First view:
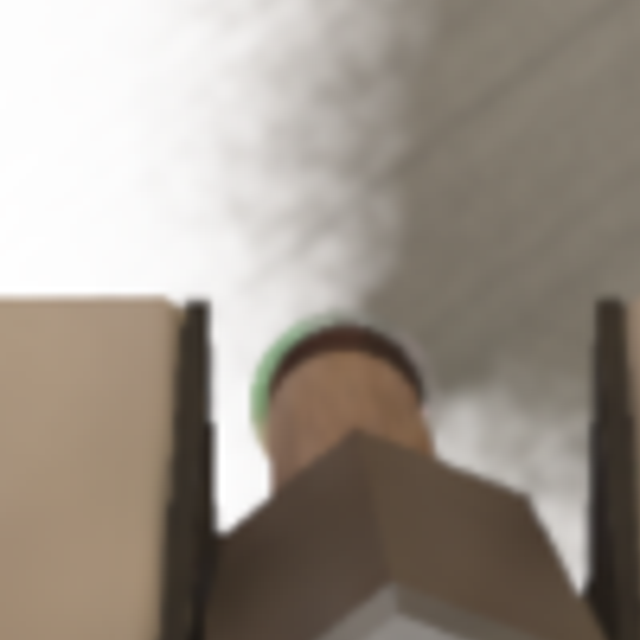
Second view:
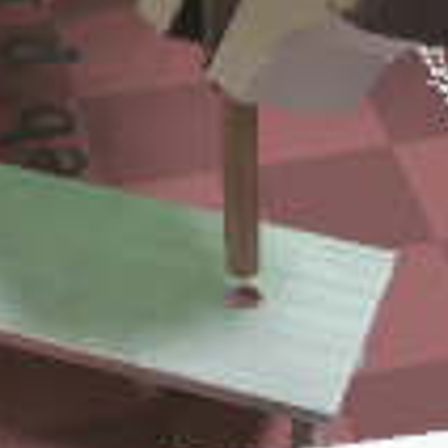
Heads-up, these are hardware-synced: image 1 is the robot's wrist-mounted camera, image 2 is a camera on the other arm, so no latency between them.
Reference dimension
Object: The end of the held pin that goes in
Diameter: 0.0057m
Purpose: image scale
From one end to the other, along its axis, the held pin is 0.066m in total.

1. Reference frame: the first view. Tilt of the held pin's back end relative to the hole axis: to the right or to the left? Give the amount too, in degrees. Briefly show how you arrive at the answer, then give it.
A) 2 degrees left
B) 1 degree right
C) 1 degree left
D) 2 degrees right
Tip at [344, 428]
30 mm back along its center line: [371, 554]
If it were straight, that would be at [329, 571]
The difference has a component of 42.2 px to the right
At about 34.61 px/mm, that's 42.2 / 34.61 = 1.2 mm
Its back end leans asin(1.2 / 30) = 2° that way, so its tip points to the left
Answer: D
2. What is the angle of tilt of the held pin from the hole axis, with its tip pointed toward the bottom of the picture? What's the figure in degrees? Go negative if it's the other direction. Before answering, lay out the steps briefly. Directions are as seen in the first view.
Tip at [344, 428]
30 mm back along its center line: [371, 554]
If it were straight, that would be at [329, 571]
The difference has a component of 16.7 px toward the top of the picture
At about 34.08 px/mm, that's 16.7 / 34.08 = 0.5 mm
Its back end leans asin(0.5 / 30) = 1° that way, so its tip points toward the bottom of the picture
Answer: 1
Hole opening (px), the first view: [344, 405]
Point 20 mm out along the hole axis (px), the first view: [335, 486]
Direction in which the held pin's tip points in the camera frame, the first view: [-0.06, -0.16, 0.99]
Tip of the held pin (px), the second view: [243, 270]
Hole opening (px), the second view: [242, 294]
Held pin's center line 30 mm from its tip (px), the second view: [238, 125]
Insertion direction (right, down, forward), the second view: [0.03, 0.73, 0.68]
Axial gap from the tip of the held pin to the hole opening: 5.5 mm
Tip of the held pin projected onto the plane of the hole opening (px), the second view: [242, 294]
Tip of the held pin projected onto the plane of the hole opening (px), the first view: [346, 408]
